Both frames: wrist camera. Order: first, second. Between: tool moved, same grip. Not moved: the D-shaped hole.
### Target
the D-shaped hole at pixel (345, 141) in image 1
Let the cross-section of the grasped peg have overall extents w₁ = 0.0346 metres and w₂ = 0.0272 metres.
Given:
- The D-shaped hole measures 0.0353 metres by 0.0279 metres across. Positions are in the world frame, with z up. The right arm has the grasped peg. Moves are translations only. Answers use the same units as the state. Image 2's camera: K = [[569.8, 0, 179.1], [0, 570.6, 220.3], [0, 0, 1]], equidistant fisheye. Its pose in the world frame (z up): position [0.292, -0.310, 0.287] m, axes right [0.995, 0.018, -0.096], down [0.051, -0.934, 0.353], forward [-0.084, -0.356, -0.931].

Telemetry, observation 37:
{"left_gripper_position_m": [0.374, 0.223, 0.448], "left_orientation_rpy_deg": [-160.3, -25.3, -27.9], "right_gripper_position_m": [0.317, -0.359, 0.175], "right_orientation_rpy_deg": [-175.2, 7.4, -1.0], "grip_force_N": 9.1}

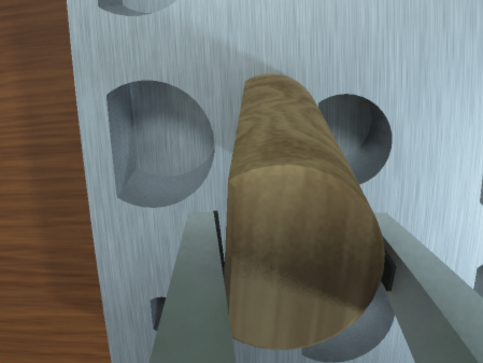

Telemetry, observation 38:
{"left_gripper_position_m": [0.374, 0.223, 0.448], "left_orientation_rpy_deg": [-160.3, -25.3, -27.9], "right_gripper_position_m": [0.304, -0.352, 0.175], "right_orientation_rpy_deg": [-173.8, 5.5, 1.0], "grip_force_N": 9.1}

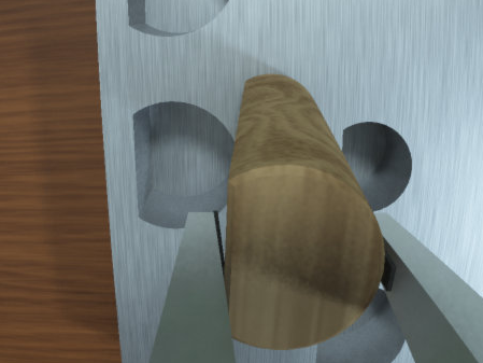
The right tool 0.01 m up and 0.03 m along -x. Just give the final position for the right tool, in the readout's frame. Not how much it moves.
[0.274, -0.352, 0.185]
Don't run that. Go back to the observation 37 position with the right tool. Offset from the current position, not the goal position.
[0.013, -0.007, 0.000]
